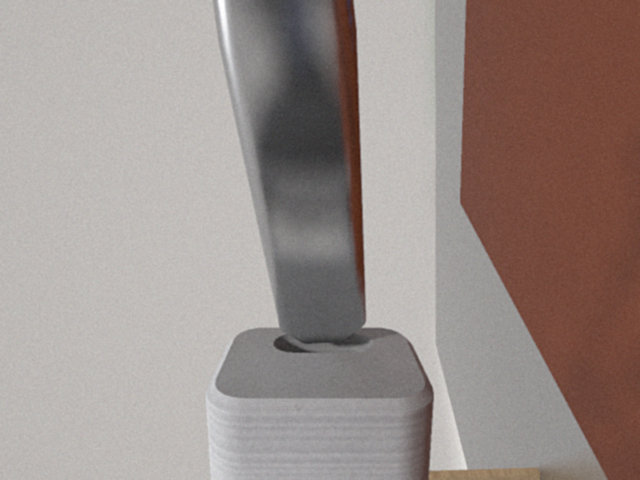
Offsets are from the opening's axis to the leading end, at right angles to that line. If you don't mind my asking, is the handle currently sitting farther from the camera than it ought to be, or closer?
closer
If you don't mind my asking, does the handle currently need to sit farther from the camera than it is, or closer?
farther
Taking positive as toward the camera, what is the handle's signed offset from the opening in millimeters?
+1.9 mm
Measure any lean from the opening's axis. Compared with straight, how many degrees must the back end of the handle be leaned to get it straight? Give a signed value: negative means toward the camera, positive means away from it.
+25°
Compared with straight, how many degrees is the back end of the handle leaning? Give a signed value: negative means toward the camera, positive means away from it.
-25°
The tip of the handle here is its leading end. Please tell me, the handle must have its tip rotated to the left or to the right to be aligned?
To the left.
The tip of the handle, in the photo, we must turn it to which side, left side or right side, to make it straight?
left
